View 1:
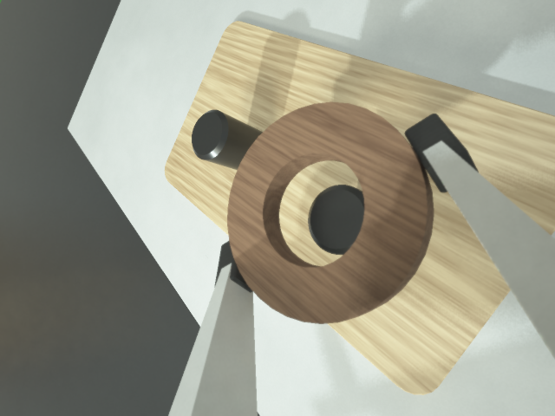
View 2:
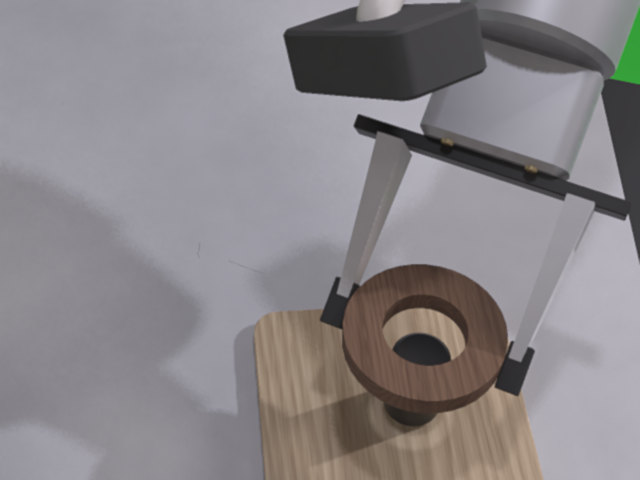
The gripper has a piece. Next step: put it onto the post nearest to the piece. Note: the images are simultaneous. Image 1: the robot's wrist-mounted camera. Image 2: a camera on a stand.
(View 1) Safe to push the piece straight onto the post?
Yes. It's lined up and straight, so slide it straight on.

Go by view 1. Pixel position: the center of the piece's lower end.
(323, 212)

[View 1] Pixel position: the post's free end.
(336, 218)

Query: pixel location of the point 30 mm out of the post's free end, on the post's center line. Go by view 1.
(287, 209)

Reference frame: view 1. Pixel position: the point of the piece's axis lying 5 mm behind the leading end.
(315, 211)

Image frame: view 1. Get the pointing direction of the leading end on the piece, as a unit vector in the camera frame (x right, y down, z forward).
[0.56, 0.11, 0.82]

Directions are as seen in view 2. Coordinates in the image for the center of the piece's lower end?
(422, 342)

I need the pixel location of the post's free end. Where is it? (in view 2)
(421, 354)

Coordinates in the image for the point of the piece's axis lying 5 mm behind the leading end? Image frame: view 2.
(424, 335)

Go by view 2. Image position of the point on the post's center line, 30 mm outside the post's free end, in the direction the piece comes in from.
(431, 311)

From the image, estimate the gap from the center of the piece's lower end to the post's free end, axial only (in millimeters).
9.5 mm

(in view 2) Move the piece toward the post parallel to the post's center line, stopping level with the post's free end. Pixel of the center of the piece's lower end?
(419, 356)

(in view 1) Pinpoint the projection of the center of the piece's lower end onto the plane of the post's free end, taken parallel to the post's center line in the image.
(336, 215)

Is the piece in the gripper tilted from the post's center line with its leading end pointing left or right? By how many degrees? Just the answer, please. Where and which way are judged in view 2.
0°
